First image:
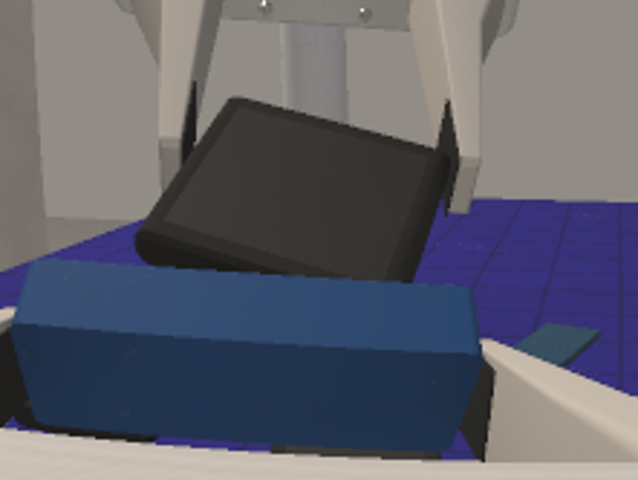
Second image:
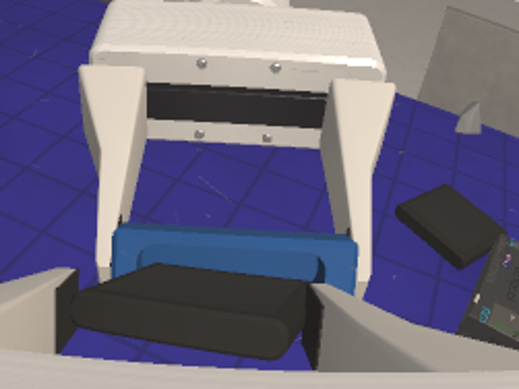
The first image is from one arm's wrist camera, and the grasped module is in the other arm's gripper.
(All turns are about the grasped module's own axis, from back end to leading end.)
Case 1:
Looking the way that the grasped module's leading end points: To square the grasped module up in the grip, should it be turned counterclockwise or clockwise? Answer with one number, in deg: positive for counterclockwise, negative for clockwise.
0
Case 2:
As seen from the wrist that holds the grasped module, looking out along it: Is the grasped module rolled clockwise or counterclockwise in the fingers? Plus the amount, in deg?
0°
